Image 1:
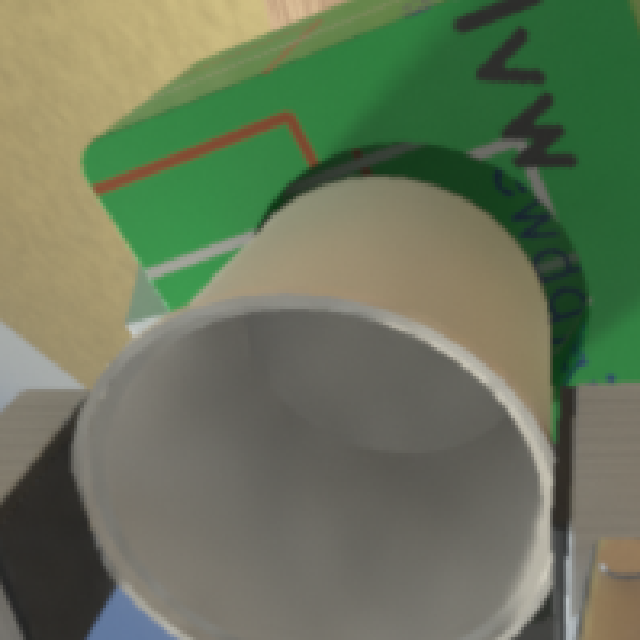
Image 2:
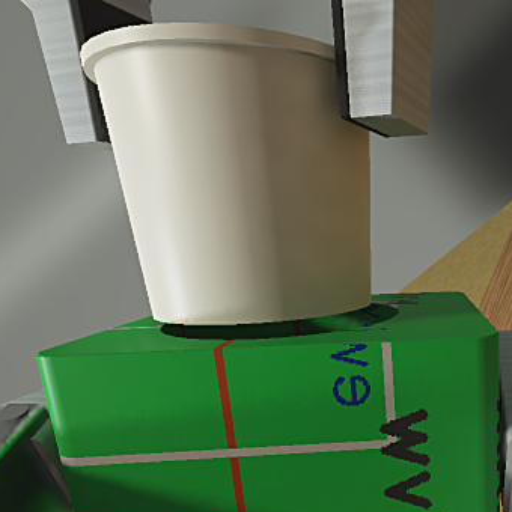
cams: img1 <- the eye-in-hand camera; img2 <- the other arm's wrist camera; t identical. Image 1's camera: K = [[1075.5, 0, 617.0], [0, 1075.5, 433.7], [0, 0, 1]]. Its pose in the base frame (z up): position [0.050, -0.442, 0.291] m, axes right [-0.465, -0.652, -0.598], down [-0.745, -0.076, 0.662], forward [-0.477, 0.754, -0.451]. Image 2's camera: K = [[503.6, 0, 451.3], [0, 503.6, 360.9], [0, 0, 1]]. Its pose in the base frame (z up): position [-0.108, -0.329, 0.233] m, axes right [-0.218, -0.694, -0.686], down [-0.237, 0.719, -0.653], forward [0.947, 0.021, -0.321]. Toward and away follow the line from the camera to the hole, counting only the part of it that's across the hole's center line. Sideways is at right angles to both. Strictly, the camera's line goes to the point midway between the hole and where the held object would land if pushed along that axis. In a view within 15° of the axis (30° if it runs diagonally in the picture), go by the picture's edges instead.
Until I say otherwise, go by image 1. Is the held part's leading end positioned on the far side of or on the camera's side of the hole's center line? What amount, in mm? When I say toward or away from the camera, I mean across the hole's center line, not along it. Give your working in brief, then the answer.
Image 1: leading end at [395, 326], hole at [418, 310]
Image 2: leading end at [269, 307], hole at [287, 316]
Let g be the gap along the axis, d the offset away from image 1's camera, and s the offset to the right in image 1
s ≈ -2.3 mm
In image 1 it looks 3.2 mm out along the axis: 0.46 g + 0.89 d + 0.01 s = 3.2
In image 2 it looks 2.3 mm out along the axis: 0.99 g - 0.08 d - 0.12 s = 2.3
Solving: g = 2.2 mm, d = 2.5 mm
Answer: far side, 2.5 mm
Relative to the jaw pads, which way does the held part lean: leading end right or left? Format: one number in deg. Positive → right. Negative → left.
0
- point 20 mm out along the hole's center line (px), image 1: [395, 381]
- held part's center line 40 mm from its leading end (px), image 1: [332, 493]
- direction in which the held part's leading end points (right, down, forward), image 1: [-0.01, -0.53, 0.85]
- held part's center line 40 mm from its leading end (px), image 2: [245, 100]
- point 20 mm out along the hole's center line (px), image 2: [276, 219]
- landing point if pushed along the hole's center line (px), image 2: [270, 317]
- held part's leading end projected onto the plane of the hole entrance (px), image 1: [397, 319]
